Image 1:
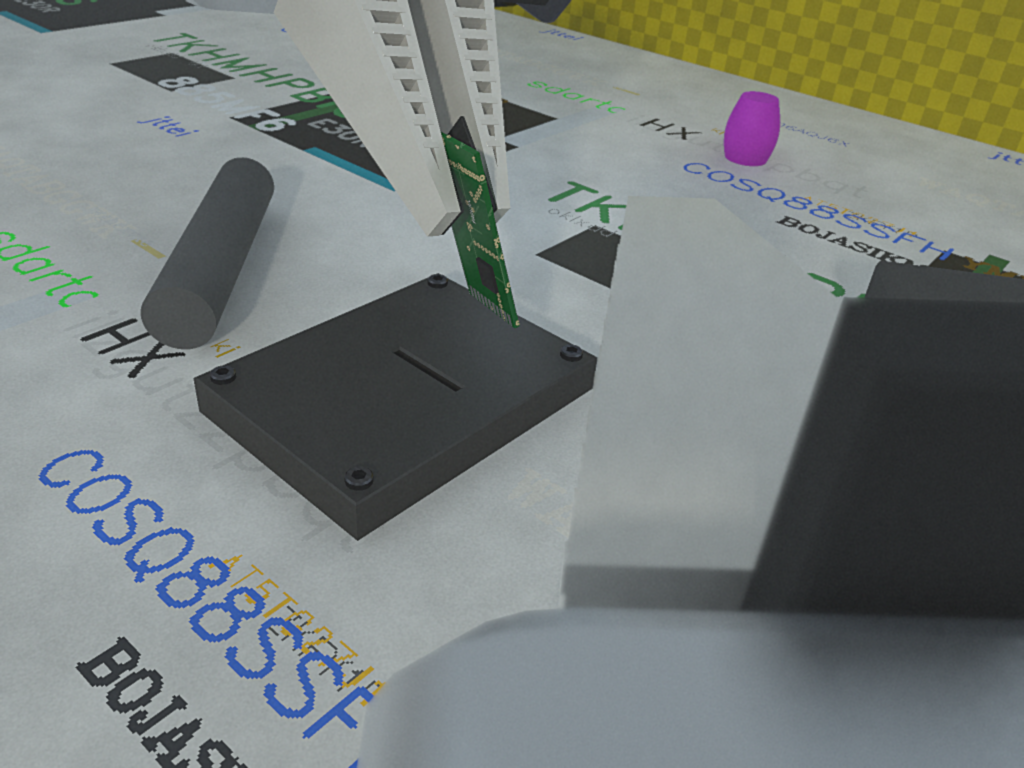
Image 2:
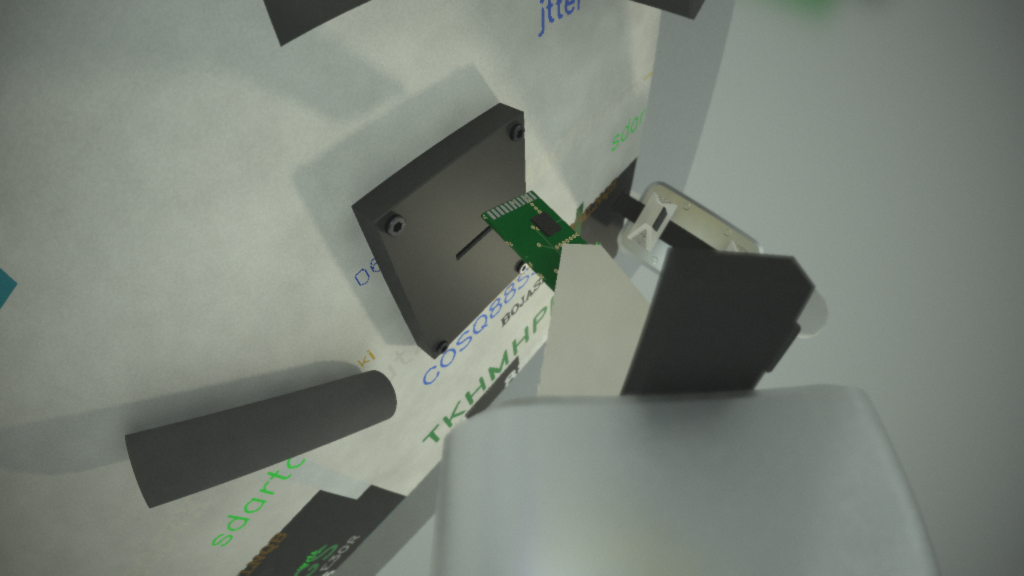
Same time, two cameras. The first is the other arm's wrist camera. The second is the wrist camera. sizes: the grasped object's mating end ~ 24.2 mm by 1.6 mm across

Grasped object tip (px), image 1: [493, 309]
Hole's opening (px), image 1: [426, 368]
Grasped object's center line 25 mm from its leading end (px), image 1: [474, 233]
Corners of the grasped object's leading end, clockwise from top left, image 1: [469, 294], [474, 291], [519, 326], [515, 329]
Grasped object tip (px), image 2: [507, 202]
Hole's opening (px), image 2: [480, 236]
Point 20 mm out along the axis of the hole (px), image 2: [521, 262]
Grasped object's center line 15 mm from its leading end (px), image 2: [538, 232]
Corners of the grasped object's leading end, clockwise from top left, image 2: [481, 212], [531, 189], [530, 193], [480, 216]
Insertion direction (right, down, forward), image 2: [-0.77, -0.51, 0.38]
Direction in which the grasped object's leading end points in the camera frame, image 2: [-0.67, -0.71, 0.23]
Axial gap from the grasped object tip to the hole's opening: 12 mm
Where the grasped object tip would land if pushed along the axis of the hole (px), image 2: [481, 188]
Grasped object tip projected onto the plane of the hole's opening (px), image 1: [491, 344]

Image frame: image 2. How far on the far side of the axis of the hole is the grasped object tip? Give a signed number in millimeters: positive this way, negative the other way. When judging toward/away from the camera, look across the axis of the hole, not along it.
-16

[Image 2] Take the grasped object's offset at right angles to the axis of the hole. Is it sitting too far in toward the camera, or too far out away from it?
Too far in toward the camera

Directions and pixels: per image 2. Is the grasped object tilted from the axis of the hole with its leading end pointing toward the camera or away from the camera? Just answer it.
Toward

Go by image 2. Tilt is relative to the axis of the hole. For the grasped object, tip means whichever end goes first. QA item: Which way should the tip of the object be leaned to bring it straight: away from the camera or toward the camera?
The tip should be leaned 7° away from the camera.

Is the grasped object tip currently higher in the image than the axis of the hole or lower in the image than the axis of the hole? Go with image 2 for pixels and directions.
Higher

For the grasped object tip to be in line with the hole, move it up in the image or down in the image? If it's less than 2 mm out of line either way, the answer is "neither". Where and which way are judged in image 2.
Down

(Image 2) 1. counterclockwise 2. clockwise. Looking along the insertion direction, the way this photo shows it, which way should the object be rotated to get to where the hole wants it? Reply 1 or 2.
1

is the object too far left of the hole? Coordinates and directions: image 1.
no
